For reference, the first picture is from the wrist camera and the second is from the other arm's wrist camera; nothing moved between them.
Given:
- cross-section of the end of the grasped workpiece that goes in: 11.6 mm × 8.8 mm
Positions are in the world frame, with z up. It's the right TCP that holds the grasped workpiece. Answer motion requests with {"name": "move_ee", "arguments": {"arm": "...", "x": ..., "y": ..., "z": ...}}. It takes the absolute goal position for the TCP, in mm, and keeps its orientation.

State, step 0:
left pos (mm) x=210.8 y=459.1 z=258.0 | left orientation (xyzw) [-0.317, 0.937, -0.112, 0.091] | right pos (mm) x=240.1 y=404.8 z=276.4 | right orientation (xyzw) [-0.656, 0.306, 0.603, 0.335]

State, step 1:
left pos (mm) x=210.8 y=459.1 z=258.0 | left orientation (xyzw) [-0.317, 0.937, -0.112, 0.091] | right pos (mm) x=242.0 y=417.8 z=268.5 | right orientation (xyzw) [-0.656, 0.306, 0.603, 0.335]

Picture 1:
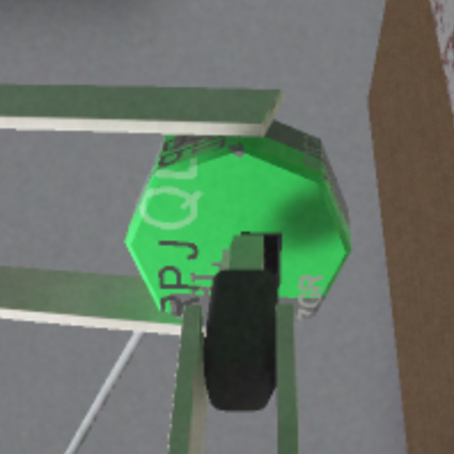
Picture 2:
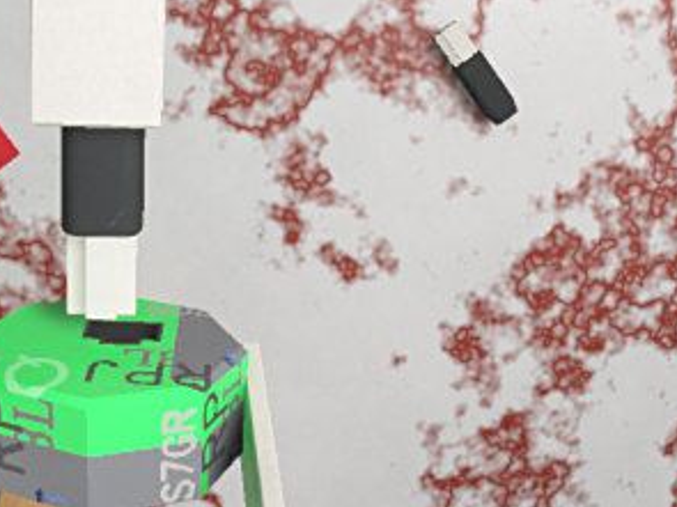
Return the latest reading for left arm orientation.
[-0.317, 0.937, -0.112, 0.091]
